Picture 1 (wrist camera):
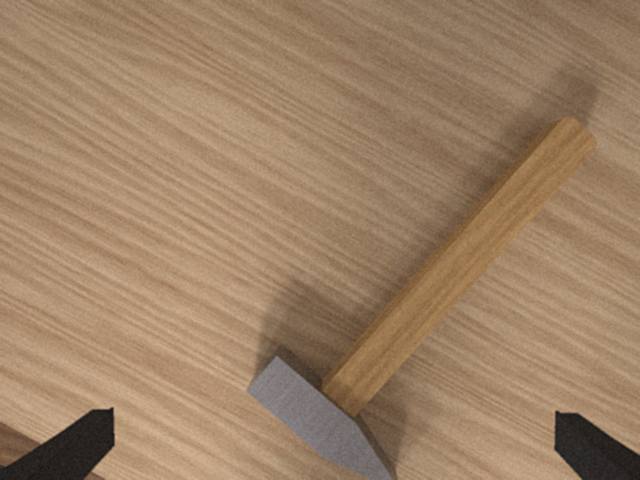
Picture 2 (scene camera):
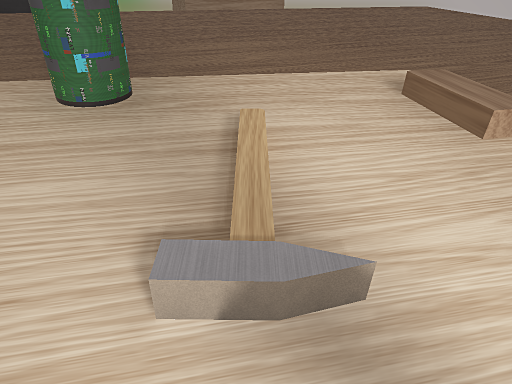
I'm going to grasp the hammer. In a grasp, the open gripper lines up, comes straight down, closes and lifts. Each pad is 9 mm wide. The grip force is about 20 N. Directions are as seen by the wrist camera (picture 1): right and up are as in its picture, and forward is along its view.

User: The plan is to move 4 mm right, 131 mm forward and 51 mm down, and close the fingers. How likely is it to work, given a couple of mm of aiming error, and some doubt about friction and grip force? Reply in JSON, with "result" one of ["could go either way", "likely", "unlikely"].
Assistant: {"result": "likely"}

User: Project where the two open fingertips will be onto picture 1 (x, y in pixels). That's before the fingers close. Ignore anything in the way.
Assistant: [230, 431] and [439, 433]

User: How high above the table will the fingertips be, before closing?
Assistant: 16 mm
